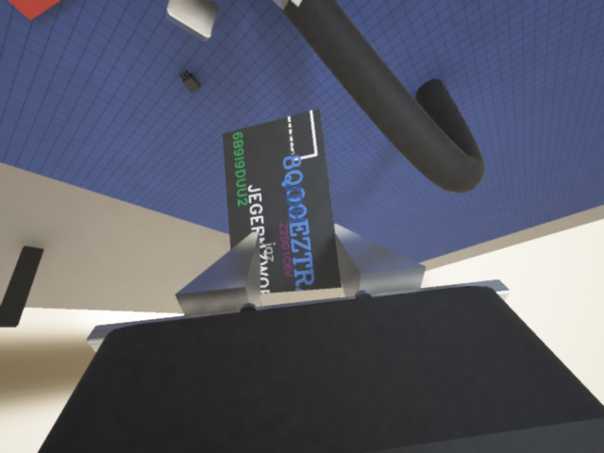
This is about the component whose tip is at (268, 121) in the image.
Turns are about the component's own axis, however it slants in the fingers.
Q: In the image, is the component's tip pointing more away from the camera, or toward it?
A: Away

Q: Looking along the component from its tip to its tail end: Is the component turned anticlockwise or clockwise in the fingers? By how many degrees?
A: 18.3° clockwise

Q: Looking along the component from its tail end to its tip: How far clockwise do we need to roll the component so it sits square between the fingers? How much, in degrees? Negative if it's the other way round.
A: 18.3

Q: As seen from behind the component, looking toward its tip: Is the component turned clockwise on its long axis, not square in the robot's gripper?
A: No

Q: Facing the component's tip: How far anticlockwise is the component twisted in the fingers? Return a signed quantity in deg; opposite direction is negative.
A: -18.3
